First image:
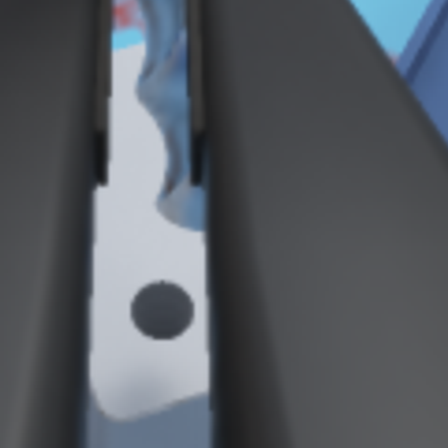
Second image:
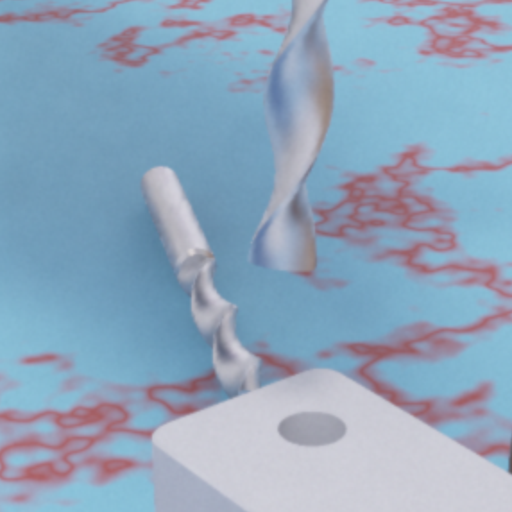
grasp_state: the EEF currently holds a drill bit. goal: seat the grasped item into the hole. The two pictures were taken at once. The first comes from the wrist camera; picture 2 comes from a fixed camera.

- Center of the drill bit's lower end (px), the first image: (191, 216)
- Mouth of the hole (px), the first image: (162, 310)
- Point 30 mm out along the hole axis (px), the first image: (164, 169)
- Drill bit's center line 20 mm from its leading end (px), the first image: (175, 109)
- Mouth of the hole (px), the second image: (312, 428)
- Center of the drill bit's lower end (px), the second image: (281, 264)
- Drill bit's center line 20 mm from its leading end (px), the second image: (298, 102)
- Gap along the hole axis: 22.1 mm
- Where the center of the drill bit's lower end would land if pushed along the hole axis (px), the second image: (283, 429)
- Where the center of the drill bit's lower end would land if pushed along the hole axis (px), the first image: (188, 316)
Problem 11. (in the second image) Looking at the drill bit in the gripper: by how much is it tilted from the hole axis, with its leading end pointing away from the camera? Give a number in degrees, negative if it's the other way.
-2
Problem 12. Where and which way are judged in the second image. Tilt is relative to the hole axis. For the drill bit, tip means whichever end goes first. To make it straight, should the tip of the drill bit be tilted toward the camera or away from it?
The tip should be tilted 2° away from the camera.
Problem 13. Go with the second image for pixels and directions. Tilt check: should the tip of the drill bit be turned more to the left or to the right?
right
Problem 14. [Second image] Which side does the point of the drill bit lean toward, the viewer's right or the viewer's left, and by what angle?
The viewer's left, 6°
